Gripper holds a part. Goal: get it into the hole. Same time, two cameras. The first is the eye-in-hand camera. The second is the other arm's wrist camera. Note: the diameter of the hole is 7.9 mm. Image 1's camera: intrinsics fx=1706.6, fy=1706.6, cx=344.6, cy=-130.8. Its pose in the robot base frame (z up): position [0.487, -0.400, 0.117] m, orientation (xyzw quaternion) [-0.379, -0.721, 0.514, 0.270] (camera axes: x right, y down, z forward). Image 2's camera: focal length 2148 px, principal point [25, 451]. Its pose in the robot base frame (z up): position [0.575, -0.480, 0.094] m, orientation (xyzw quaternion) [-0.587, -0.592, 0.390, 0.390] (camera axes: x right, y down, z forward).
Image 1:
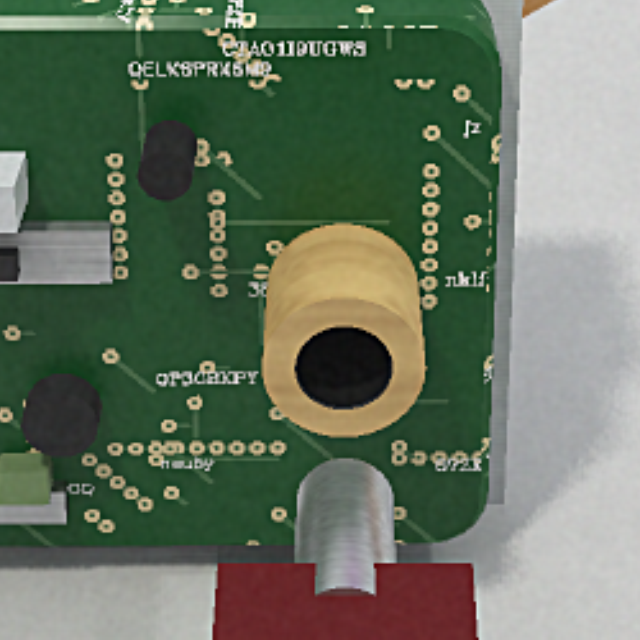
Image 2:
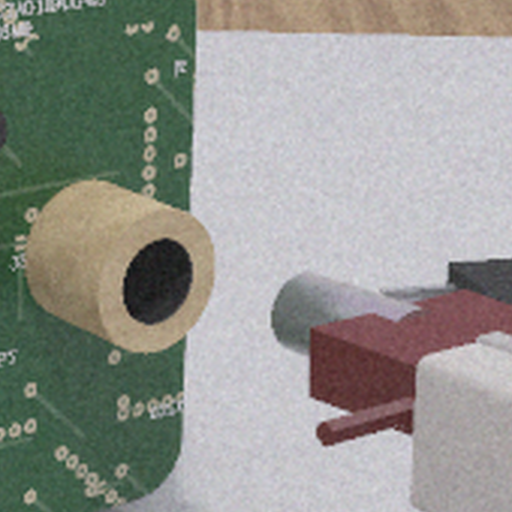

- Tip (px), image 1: [345, 497]
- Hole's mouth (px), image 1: [343, 368]
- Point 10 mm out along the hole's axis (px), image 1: [345, 445]
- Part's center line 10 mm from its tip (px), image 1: [345, 593]
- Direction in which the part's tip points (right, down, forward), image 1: [0.00, -0.29, 0.96]
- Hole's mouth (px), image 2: [158, 281]
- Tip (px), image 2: [300, 310]
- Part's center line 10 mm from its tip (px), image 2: [382, 340]
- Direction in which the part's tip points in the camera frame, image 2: [-0.56, -0.29, 0.78]
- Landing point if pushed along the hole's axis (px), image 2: [158, 252]
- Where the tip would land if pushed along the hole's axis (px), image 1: [342, 339]
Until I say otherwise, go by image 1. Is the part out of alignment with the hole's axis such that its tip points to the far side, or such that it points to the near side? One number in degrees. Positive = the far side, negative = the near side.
2
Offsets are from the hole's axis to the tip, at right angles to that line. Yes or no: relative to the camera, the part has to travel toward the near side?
No
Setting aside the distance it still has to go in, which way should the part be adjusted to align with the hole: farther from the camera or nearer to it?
Farther
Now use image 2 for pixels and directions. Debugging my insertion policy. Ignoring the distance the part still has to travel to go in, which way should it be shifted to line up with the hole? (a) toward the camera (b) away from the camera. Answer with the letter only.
b
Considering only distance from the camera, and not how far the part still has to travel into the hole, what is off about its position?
It is too close to the camera
